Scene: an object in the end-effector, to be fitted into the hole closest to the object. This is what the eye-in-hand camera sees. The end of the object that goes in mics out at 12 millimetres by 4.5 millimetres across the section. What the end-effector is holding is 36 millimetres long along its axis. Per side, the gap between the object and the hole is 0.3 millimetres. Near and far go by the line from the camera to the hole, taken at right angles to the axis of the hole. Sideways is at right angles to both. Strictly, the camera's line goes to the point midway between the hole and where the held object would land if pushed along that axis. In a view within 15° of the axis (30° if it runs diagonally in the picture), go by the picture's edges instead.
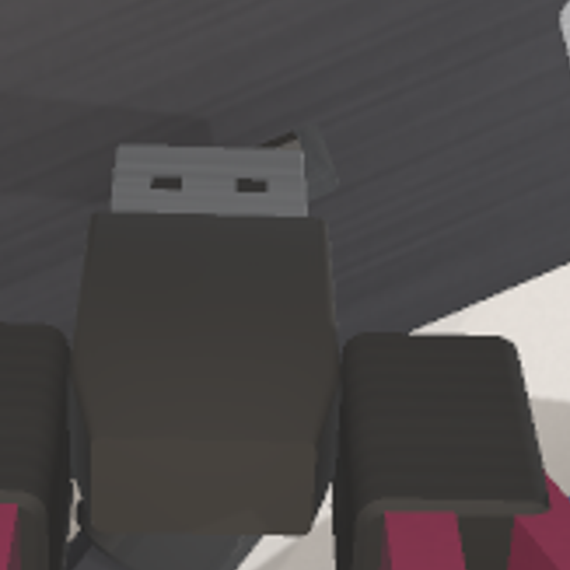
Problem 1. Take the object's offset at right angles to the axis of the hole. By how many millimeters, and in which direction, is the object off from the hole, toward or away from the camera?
3 mm toward the camera
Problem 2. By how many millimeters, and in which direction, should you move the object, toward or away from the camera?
3 mm away from the camera
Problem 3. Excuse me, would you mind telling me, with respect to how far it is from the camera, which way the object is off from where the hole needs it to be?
Too near the camera
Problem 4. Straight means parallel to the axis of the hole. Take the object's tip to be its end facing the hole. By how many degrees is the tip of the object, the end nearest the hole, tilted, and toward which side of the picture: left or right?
13° to the right
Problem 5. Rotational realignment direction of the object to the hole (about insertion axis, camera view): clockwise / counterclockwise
counterclockwise
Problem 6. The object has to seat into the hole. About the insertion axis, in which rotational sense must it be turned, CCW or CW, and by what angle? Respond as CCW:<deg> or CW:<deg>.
CCW:21
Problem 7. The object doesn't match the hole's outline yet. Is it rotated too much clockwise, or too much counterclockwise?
It's rotated too much clockwise.
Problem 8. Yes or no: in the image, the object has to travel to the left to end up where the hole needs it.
No
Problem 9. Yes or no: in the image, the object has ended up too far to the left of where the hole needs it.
Yes
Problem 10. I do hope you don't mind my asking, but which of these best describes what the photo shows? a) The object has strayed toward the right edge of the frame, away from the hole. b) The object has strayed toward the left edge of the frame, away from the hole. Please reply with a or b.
b
